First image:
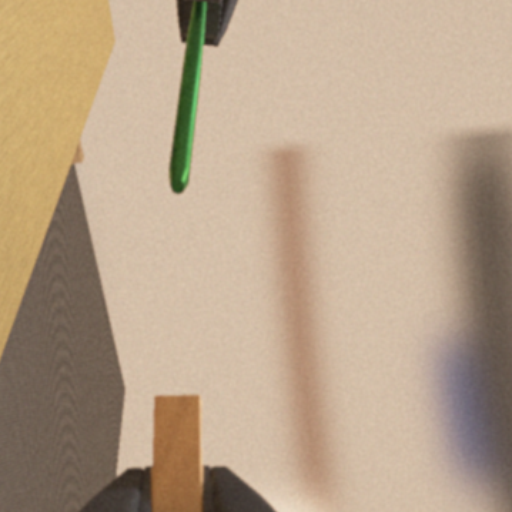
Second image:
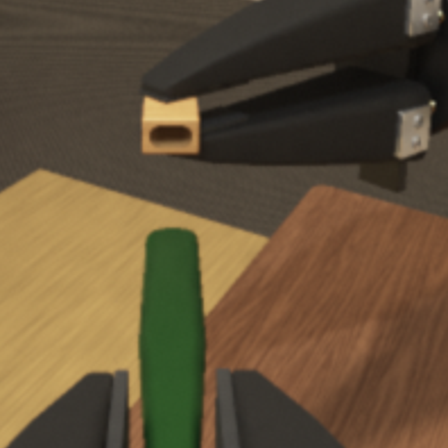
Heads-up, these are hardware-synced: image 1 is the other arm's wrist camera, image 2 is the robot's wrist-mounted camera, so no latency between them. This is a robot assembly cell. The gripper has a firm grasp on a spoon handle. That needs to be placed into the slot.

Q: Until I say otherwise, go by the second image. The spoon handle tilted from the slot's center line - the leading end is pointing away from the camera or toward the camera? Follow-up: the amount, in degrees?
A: Away, 5°
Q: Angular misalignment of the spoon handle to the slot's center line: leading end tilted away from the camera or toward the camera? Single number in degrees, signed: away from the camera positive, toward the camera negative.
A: 5
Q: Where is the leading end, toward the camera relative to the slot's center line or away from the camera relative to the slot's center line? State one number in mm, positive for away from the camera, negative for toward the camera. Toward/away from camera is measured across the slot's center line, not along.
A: 0.3
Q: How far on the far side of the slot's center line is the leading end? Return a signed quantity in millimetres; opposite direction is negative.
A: 0.3
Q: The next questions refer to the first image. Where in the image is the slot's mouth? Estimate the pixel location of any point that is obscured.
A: (177, 405)
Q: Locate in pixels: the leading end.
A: (177, 186)
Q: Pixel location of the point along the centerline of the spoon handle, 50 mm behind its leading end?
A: (192, 63)
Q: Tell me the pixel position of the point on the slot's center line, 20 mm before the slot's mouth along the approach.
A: (178, 325)
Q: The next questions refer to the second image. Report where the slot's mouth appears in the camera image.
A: (170, 136)
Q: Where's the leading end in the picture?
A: (171, 235)
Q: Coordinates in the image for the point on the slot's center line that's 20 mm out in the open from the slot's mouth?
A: (170, 162)
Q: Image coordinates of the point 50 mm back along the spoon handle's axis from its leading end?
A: (172, 342)
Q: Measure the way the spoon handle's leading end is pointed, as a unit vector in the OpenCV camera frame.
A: [-0.05, -0.22, 0.97]
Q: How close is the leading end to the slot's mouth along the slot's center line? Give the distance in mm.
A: 62.7 mm
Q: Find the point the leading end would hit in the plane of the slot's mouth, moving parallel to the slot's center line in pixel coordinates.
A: (171, 137)
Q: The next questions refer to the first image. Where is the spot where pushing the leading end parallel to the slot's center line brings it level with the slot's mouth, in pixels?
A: (176, 404)
